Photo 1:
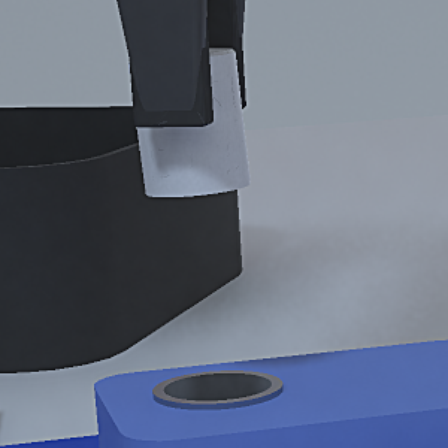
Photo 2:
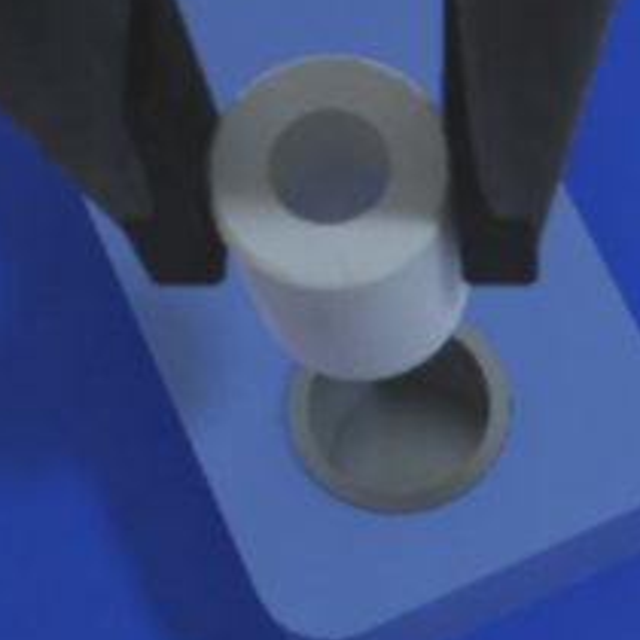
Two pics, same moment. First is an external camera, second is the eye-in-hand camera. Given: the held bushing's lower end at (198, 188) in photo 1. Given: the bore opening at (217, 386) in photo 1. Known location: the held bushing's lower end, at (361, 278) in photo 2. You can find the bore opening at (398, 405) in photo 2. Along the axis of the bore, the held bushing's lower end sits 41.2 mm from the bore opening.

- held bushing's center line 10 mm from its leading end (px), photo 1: (192, 138)
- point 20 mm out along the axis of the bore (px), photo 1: (211, 292)
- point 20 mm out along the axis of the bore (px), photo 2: (383, 345)
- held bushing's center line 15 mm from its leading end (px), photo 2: (344, 219)
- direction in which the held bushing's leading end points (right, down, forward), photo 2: [0.00, 0.20, 0.98]
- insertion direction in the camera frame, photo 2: [0.00, 0.26, 0.97]
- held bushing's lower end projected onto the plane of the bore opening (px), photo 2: (397, 415)
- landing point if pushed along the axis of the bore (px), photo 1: (212, 386)
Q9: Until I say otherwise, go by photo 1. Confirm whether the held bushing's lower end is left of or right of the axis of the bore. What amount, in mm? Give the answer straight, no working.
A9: 1 mm left
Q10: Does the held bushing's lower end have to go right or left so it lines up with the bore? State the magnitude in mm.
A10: 1 mm right
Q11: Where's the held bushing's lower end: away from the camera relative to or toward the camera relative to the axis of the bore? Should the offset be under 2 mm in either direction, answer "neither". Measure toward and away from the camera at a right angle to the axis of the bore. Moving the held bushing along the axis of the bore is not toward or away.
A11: neither
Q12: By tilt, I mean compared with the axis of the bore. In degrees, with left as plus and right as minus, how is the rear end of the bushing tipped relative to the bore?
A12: +3°
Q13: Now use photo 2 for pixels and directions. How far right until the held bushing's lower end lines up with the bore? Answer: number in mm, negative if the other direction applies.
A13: 1
